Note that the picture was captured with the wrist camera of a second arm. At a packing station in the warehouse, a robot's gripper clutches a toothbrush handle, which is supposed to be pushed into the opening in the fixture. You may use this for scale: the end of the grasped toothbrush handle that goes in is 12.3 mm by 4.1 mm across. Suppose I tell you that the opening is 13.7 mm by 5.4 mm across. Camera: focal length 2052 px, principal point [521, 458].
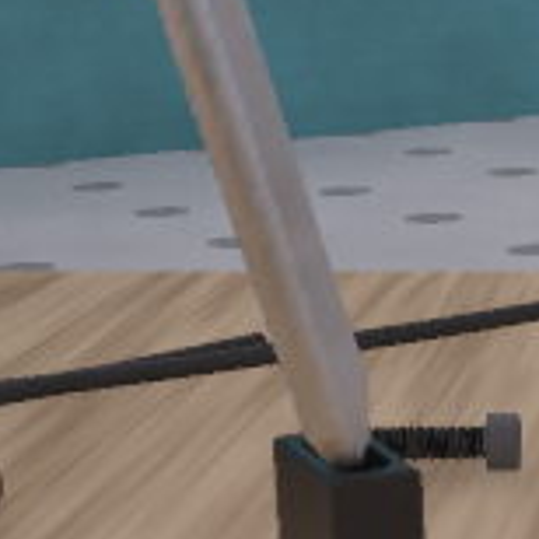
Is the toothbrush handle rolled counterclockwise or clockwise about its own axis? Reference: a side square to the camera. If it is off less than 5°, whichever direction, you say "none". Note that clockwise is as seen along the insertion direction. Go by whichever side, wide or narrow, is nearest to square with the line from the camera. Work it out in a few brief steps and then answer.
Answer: Across its leading end, its midline runs from [338, 453] to [364, 448]
Square to the camera, that would run from [337, 455] to [365, 446]
So it's rolled about 18° clockwise
Final answer: Clockwise

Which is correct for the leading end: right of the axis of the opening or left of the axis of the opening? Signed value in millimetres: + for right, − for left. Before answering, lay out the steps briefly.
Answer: Leading end at [351, 451], opening at [344, 451]
Gap along the axis ≈ 0.9 mm
Pushed straight in, it lands at [352, 460]
Its miss has a component of 6.8 px right
Scale that way ≈ 11.45 px/mm
Offset = 6.8 / 11.45 = 0.6 mm
Final answer: 0.6

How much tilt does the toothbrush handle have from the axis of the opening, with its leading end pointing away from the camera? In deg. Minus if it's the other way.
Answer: 6

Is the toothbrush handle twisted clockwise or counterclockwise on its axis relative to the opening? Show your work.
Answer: Across its leading end, its midline runs from [338, 453] to [364, 448]
Matched to the opening, that would run from [338, 456] to [364, 445]
So it's rolled about 32° clockwise
Final answer: Clockwise

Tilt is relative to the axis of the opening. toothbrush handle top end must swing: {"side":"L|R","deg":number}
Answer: {"side":"R","deg":14}

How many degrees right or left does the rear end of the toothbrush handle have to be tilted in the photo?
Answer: 14° right.

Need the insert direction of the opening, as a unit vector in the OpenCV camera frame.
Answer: [0.03, 0.96, 0.29]

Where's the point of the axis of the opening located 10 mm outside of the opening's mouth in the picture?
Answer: [338, 341]

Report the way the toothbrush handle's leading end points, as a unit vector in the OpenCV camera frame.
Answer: [0.26, 0.88, 0.40]

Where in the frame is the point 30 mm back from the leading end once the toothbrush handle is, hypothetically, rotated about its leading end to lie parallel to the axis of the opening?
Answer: [333, 103]
